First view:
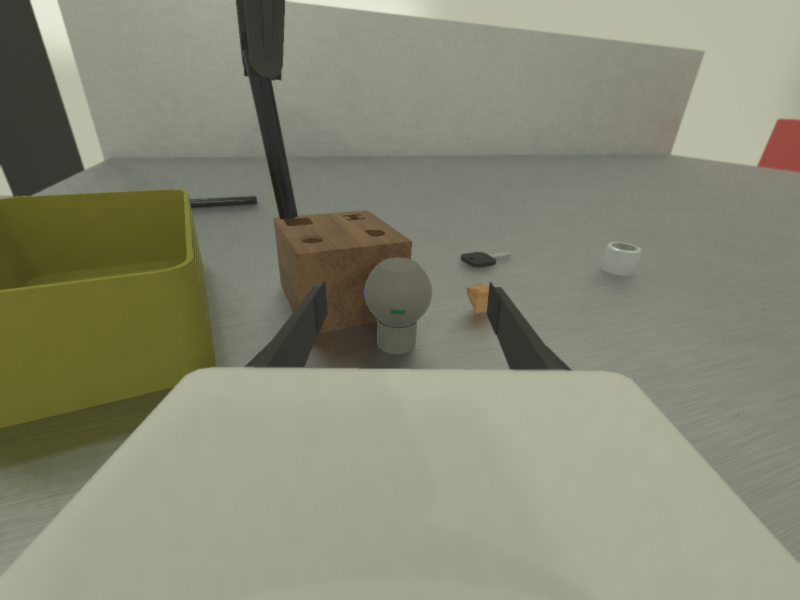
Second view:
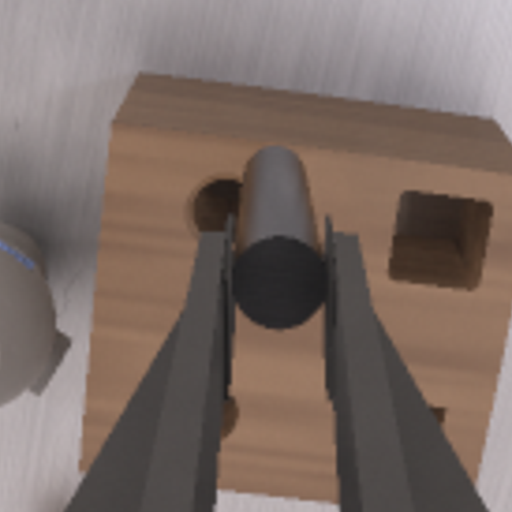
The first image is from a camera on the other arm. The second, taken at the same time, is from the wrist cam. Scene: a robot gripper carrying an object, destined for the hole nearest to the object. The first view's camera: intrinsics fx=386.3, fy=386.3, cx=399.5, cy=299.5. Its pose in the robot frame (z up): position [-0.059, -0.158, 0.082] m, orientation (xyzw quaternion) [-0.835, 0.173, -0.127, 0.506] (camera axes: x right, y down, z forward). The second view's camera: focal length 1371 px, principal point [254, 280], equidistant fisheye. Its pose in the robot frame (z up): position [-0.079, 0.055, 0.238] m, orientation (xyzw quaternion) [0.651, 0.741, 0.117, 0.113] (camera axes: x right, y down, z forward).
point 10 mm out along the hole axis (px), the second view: [223, 230]

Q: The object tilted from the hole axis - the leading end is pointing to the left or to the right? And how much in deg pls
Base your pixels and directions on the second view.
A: left, 0.3°

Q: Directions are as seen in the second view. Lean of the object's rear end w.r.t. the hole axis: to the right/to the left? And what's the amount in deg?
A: right, 0.3°
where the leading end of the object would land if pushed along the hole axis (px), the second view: [274, 159]
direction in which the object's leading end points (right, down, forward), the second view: [0.01, -0.22, 0.98]

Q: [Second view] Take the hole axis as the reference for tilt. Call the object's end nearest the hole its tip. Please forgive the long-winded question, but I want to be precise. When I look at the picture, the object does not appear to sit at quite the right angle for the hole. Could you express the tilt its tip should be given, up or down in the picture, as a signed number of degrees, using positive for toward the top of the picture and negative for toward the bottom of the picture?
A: +6.2°

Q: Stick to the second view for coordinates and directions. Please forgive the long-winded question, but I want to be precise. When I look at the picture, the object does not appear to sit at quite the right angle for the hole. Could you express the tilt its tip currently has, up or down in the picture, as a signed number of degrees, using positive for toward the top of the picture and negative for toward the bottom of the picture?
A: -6.2°

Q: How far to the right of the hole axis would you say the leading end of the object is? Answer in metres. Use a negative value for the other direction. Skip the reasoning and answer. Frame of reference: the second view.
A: 0.0085
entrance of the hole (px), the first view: [312, 239]
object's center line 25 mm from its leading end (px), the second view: [275, 201]
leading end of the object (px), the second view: [274, 176]
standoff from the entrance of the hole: 0.0120 m
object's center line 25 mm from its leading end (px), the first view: [279, 170]
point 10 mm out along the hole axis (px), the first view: [310, 222]
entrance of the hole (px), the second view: [225, 213]

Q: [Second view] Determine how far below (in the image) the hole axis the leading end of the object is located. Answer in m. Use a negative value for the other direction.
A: -0.0097
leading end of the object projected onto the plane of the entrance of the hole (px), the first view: [290, 237]
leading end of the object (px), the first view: [288, 216]
